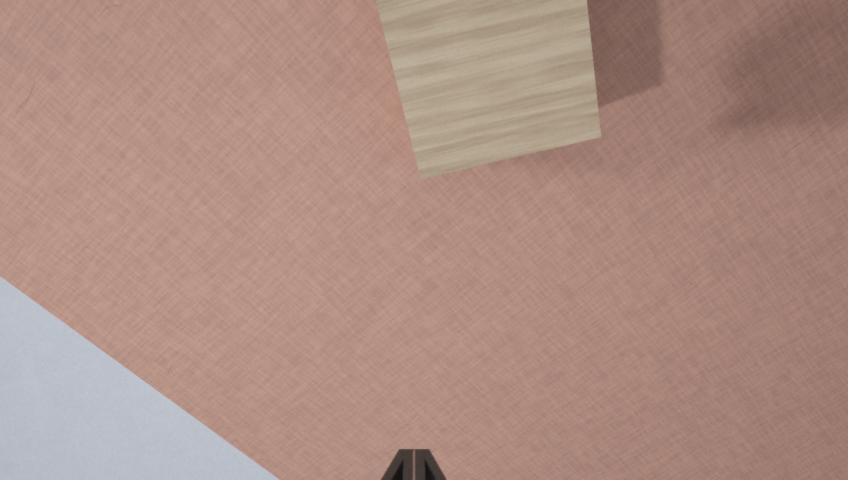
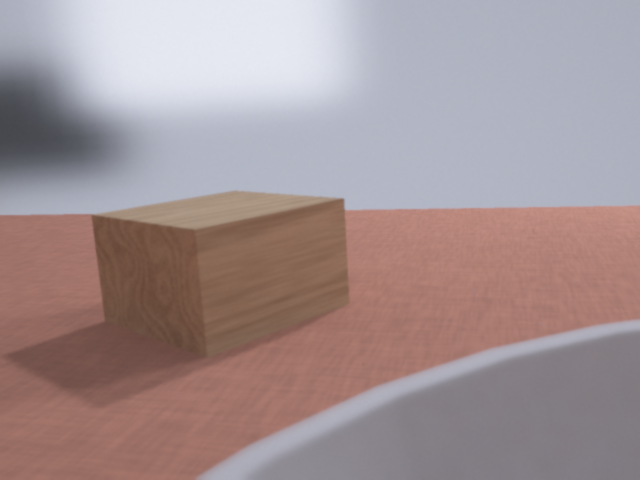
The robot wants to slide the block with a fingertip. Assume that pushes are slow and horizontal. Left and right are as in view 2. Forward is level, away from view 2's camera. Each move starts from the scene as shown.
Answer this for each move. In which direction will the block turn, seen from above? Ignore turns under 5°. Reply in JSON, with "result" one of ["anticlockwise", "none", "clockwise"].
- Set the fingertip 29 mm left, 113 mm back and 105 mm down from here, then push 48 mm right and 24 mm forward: {"result": "anticlockwise"}
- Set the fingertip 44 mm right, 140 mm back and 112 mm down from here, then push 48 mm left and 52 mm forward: {"result": "clockwise"}
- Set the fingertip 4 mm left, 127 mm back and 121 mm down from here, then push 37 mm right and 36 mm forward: {"result": "anticlockwise"}
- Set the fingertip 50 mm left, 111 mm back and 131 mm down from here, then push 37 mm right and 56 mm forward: {"result": "clockwise"}
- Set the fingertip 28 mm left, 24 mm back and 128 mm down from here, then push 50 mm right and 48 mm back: {"result": "clockwise"}
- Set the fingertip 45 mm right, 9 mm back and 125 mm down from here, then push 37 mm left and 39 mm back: {"result": "anticlockwise"}
